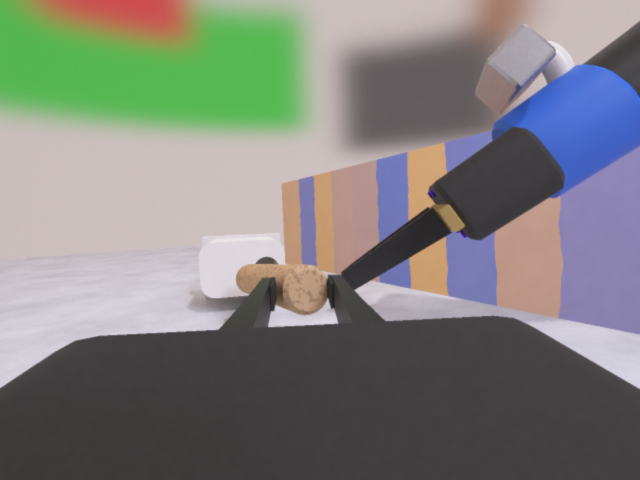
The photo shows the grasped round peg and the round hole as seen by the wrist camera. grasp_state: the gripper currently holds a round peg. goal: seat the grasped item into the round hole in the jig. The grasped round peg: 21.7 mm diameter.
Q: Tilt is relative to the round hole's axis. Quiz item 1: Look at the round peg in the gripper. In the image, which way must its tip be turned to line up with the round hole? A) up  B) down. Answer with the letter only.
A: A
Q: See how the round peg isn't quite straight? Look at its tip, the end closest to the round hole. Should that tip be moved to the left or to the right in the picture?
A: Right
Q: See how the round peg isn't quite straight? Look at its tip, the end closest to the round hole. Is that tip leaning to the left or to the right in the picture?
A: Left
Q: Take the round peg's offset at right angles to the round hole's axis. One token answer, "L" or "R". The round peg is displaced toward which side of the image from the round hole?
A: L
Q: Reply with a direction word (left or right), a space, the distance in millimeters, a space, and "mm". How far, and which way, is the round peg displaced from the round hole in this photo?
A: left 15.0 mm
